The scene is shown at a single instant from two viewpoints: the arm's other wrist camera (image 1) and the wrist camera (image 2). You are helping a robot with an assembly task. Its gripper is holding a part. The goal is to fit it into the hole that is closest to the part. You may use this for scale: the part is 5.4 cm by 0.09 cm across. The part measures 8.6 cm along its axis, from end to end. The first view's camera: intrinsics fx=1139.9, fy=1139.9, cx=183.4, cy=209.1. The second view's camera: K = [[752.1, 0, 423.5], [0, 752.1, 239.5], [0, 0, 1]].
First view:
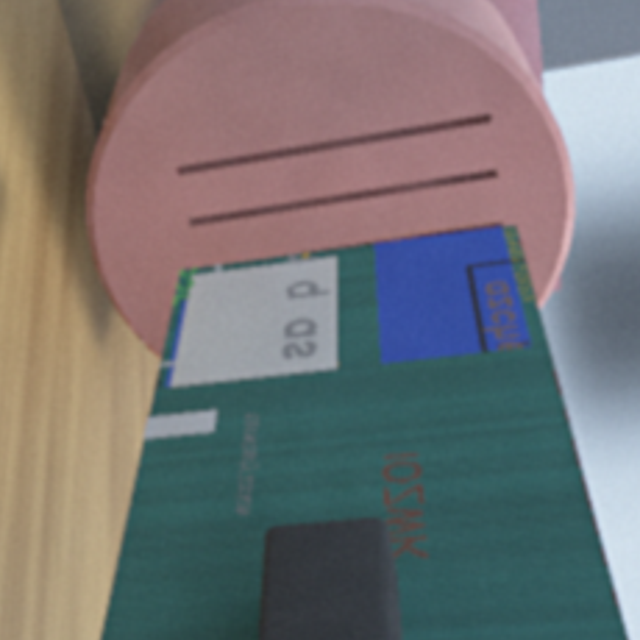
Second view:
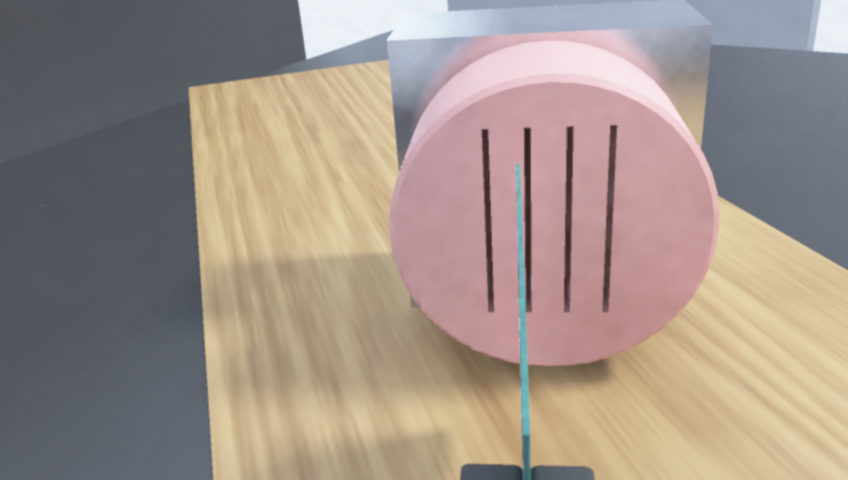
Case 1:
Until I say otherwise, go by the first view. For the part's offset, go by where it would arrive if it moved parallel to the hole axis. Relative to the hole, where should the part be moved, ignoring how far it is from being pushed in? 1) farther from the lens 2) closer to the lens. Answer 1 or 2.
1

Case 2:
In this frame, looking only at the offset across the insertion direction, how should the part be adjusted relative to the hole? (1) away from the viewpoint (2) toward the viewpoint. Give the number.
1

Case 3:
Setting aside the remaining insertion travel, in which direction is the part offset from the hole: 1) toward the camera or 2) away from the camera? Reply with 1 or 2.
1

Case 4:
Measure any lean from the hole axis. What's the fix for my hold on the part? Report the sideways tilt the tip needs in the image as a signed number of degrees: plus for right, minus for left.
-2.5°

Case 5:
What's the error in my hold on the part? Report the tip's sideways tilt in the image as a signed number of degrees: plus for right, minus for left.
2.5°
